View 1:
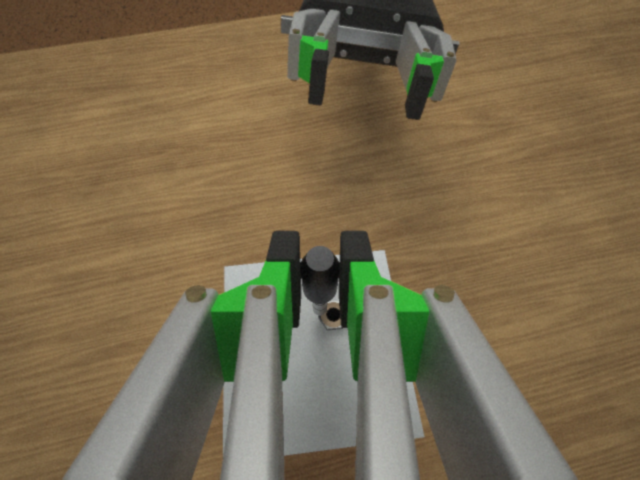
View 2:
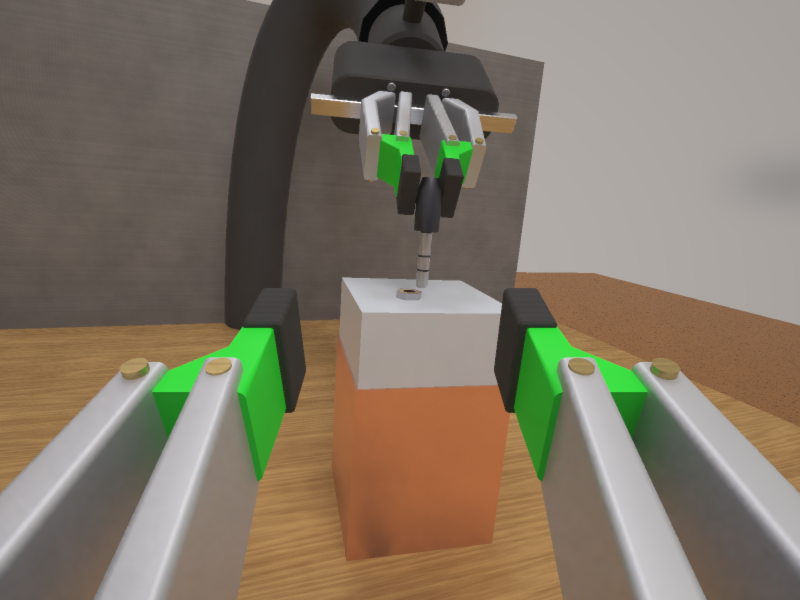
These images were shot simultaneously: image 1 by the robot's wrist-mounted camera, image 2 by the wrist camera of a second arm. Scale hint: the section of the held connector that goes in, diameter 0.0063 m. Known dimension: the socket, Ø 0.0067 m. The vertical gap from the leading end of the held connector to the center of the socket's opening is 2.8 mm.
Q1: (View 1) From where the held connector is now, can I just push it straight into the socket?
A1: No. Shift the held connector 6.3 mm to the right and 1.2 mm nearer to the camera. Then push it straight in.
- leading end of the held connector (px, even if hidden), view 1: (319, 309)
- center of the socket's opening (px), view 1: (333, 314)
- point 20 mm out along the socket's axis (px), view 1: (335, 301)
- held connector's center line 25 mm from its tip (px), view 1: (319, 291)
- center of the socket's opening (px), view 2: (409, 291)
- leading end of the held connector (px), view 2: (421, 287)
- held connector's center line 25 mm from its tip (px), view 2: (425, 240)
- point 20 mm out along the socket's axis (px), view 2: (412, 254)
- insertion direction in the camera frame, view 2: [-0.07, 0.97, 0.23]
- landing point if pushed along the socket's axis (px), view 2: (421, 292)
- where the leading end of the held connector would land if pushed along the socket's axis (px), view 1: (319, 310)
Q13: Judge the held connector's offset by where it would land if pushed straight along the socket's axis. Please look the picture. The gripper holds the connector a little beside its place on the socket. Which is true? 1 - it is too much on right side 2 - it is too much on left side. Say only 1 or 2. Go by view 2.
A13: 1
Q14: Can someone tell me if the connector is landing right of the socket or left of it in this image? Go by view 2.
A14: It's landing right of it.
